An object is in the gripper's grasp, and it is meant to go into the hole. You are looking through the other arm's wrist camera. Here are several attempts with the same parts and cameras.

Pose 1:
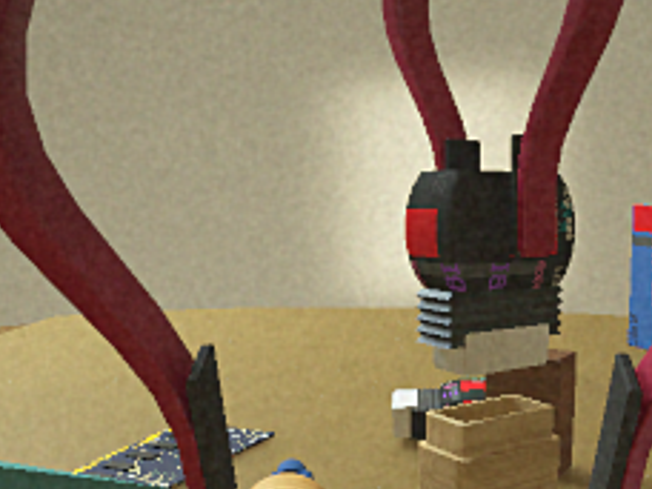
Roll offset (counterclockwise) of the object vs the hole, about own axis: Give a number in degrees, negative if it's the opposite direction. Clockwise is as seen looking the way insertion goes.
0
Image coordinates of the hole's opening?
(490,408)
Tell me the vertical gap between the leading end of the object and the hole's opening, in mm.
11.2 mm

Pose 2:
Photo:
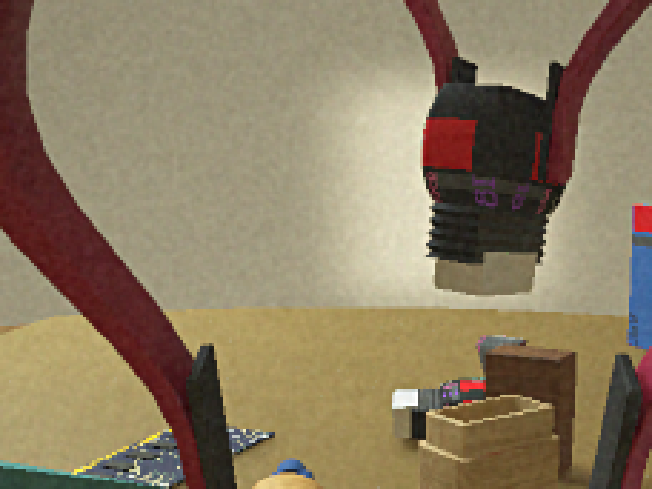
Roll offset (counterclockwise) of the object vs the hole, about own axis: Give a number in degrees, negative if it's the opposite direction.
20
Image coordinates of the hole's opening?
(490,408)
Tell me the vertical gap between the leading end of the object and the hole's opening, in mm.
30.6 mm

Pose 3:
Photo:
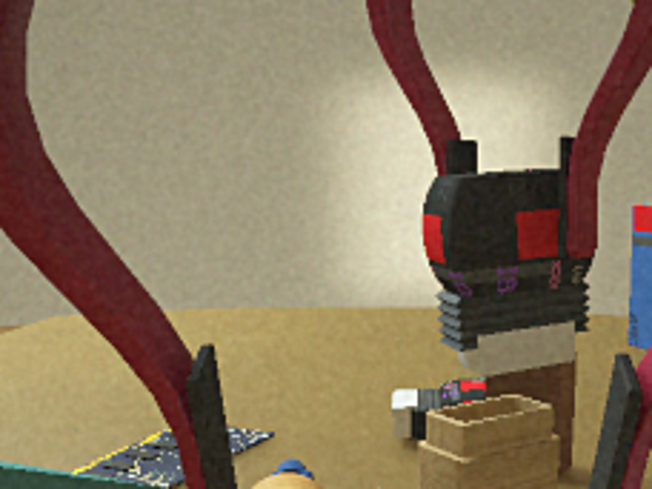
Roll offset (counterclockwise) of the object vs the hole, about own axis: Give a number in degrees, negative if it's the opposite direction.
-15
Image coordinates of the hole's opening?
(490,408)
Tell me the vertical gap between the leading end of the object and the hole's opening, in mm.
11.3 mm

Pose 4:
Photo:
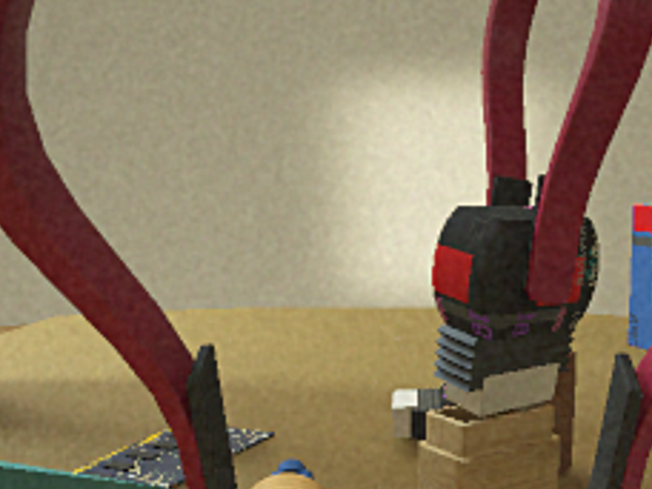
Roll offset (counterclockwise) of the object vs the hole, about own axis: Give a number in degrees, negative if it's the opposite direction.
4
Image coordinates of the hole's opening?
(490,408)
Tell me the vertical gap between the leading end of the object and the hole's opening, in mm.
2.0 mm

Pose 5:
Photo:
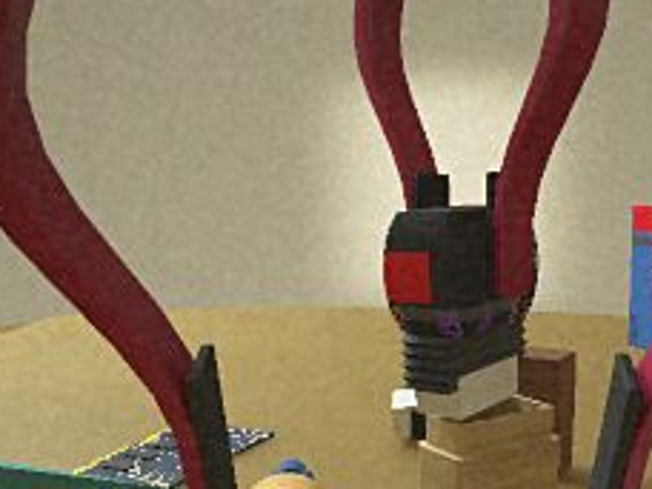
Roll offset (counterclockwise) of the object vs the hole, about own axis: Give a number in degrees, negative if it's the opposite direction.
18
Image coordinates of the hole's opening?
(490,408)
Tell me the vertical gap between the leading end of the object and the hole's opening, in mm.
2.3 mm

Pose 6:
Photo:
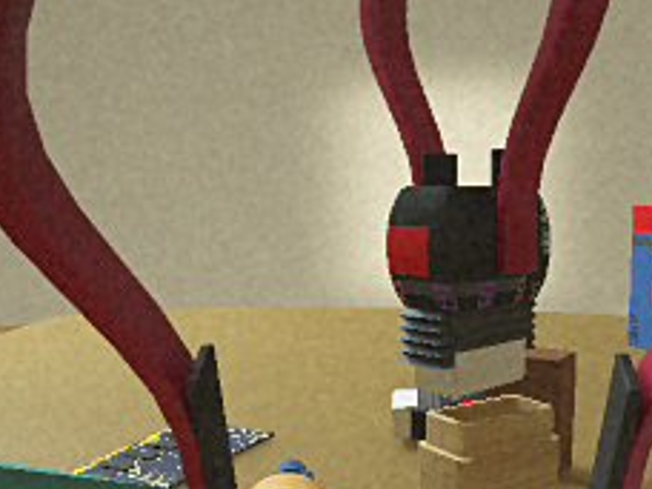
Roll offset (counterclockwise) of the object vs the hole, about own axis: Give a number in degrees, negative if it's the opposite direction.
11
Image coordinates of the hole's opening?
(490,408)
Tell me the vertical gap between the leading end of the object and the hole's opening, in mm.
7.5 mm

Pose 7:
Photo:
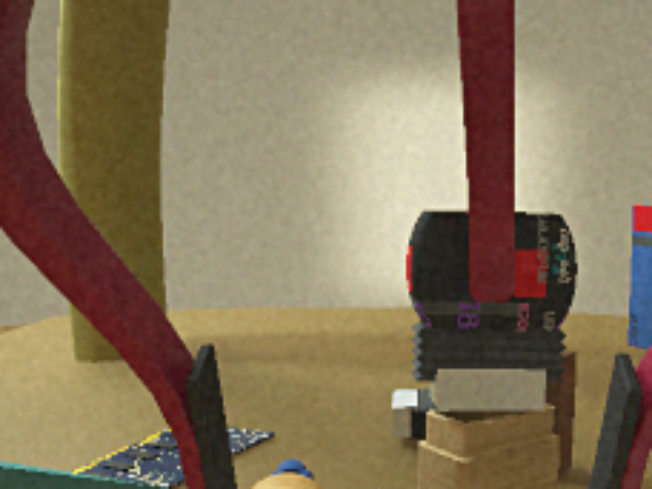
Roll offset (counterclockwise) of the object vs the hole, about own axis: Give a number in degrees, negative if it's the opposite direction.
-30
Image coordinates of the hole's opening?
(490,408)
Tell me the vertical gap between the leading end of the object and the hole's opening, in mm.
1.3 mm

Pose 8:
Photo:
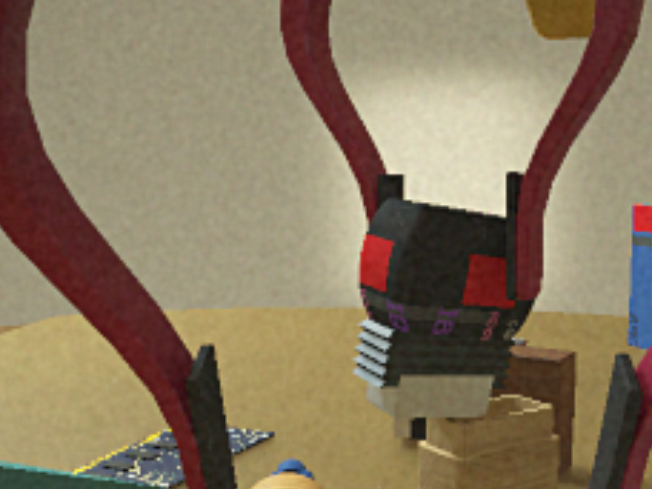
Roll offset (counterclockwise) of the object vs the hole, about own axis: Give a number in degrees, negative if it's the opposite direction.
-2
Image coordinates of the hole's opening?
(490,408)
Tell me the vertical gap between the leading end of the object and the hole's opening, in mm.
2.7 mm
